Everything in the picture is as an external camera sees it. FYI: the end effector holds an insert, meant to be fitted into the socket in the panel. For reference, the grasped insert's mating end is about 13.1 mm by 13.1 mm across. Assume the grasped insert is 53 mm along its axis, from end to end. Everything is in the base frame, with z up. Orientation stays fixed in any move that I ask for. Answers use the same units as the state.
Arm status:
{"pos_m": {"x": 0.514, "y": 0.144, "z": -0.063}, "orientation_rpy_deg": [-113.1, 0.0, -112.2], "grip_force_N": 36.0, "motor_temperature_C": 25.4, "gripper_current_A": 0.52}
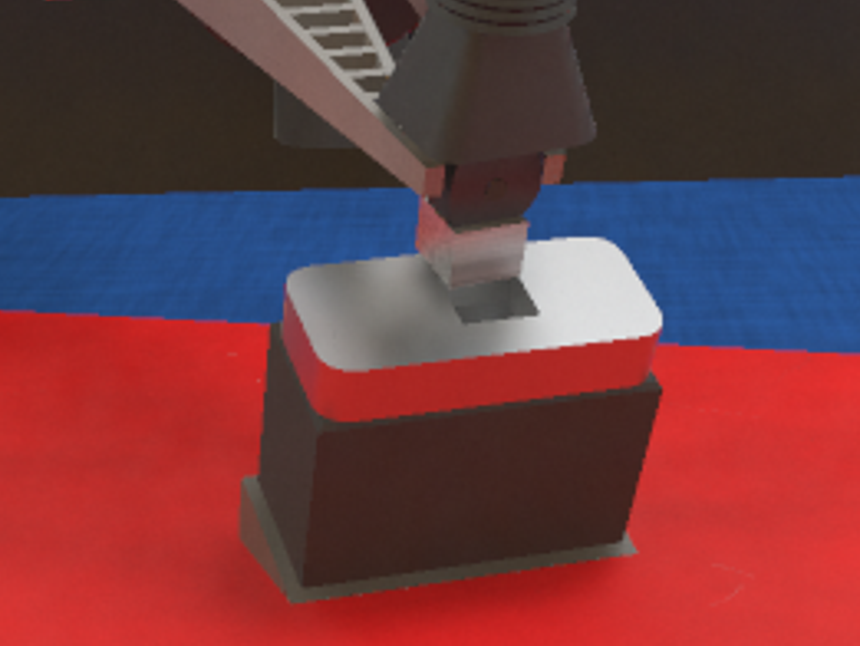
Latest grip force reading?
36.0 N
